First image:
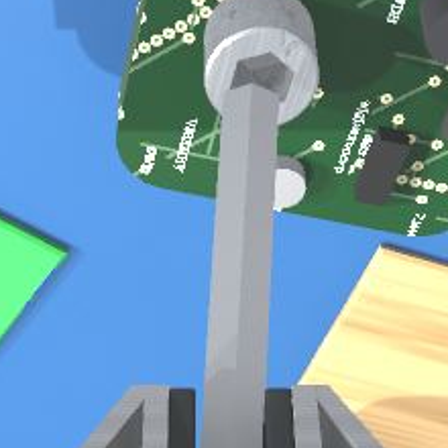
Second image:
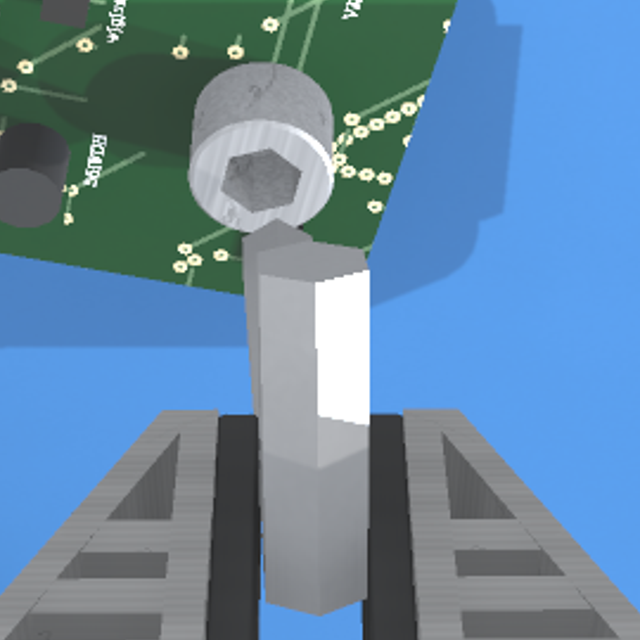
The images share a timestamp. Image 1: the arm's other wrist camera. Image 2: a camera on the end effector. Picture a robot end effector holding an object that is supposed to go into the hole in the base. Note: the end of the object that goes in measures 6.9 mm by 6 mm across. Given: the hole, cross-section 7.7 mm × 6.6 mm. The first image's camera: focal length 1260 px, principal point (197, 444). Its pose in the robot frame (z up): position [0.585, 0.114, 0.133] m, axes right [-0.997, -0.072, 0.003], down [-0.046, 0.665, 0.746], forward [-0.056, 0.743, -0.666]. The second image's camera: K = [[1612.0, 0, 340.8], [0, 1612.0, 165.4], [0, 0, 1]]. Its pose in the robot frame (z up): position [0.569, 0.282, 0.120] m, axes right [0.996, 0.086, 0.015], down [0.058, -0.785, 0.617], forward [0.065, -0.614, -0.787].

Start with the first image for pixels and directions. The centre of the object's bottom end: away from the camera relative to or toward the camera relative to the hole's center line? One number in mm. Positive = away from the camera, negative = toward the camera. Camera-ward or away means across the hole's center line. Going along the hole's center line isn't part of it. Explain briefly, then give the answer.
The first image: tip at (251, 100), hole at (261, 81)
The second image: tip at (277, 254), hole at (261, 181)
Let g be the gap along the axis, d the offset away from the first image's camera, and s the offset to the right in the first image
s ≈ -1.3 mm
In the first image it looks 1.8 mm out along the axis: 0.53 g + 0.85 d + 0.01 s = 1.8
In the second image it looks 6.3 mm out along the axis: 0.62 g - 0.77 d + 0.1 s = 6.3
Solving: g = 7.3 mm, d = -2.4 mm
So: -2.4
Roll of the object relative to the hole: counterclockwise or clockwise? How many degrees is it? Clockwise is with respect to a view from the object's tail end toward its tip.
counterclockwise, 13°
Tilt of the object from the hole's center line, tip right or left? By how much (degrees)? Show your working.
Tip at (251, 100)
30 mm back along its center line: (236, 352)
If it were straight, that would be at (261, 282)
The difference has a component of 30.1 px left
At about 10.41 px/mm, that's 30.1 / 10.41 = 2.9 mm
Its tail end leans asin(2.9 / 30) = 6° that way, so its tip points right
So: right, 6°
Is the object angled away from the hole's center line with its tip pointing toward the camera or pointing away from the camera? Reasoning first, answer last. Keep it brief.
Tip at (251, 100)
30 mm back along its center line: (236, 352)
If it were straight, that would be at (261, 282)
The difference has a component of 82.7 px away from the camera
At about 7.69 px/mm, that's 82.7 / 7.69 = 10.8 mm
Its tail end leans asin(10.8 / 30) = 21° that way, so its tip points toward the camera
So: toward
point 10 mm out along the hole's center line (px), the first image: (265, 132)
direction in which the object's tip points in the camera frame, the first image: [0.06, -0.94, 0.35]
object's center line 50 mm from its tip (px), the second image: (317, 549)
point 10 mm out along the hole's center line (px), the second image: (258, 254)
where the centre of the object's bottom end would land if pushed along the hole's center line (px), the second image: (278, 201)
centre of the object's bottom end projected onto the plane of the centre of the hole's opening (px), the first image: (249, 63)
